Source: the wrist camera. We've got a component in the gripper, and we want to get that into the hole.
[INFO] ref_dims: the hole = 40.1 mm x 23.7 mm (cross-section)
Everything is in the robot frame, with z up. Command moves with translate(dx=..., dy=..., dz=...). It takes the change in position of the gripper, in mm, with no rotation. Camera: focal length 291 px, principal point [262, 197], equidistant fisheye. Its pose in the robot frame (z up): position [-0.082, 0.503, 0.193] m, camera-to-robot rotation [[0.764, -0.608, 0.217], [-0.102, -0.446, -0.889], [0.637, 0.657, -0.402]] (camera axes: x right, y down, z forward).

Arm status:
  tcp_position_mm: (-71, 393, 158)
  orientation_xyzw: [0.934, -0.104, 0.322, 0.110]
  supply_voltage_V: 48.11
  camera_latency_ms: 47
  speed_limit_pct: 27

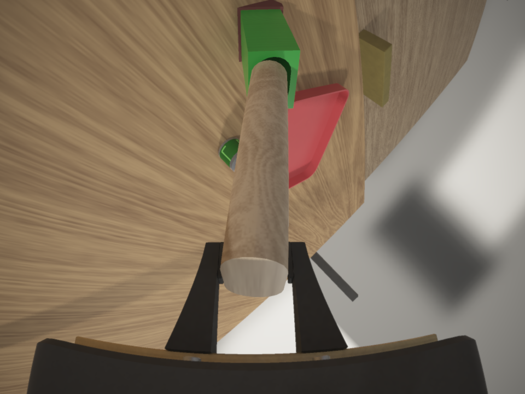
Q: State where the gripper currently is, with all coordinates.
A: (-71, 393, 158)
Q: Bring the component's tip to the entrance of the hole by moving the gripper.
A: translate(dx=6, dy=-1, dz=-3)
